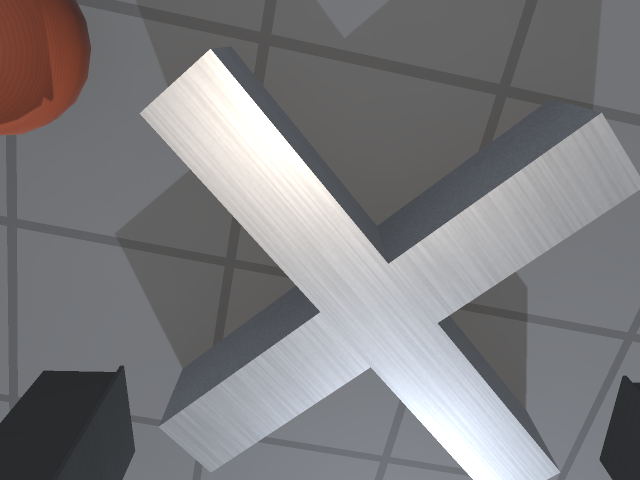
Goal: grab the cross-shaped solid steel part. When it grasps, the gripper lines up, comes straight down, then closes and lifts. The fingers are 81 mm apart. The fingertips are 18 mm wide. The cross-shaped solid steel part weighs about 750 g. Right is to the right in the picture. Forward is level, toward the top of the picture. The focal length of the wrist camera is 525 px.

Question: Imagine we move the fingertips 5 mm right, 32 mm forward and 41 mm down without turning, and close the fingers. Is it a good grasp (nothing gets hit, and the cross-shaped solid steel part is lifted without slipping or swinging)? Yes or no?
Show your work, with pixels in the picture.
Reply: Open fingertips: [197, 168] and [566, 176]
Their height above the table: 11 mm
Way in: a finger hits the cross-shaped solid steel part at [180, 138].
Answer: No
